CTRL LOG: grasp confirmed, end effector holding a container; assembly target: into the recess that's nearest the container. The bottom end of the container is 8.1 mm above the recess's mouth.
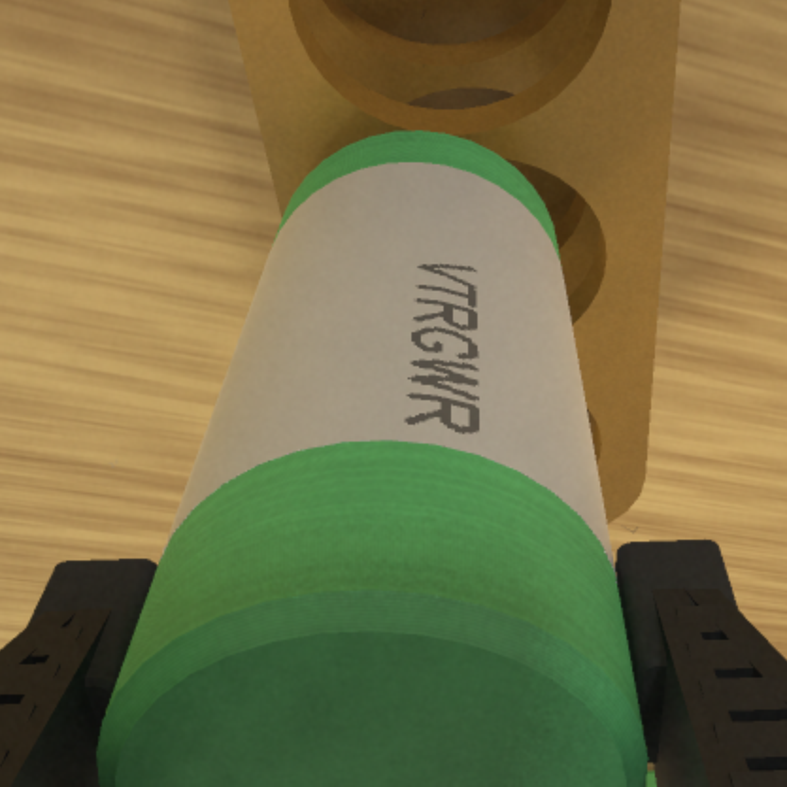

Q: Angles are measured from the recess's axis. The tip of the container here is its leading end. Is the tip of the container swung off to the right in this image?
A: Yes.
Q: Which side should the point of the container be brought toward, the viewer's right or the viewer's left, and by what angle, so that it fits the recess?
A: The viewer's left, 2°
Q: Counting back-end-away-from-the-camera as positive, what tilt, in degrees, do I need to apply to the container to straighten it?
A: 12 degrees
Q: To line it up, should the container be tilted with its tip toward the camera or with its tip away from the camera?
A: Tilt it 12° with its tip toward the camera.
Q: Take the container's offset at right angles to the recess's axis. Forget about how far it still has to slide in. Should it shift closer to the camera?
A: No
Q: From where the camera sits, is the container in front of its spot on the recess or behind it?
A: in front
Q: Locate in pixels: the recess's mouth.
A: (476, 269)
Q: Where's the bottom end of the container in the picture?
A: (419, 258)
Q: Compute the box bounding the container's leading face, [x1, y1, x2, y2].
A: [292, 138, 544, 364]
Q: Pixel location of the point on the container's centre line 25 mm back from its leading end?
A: (412, 340)
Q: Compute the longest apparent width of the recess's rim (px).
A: 263
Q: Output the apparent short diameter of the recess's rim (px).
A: 203
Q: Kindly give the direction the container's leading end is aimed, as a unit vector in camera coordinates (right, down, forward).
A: [-0.03, -0.52, 0.85]
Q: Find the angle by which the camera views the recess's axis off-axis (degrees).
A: 39
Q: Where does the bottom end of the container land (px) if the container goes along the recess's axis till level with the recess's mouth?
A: (418, 228)
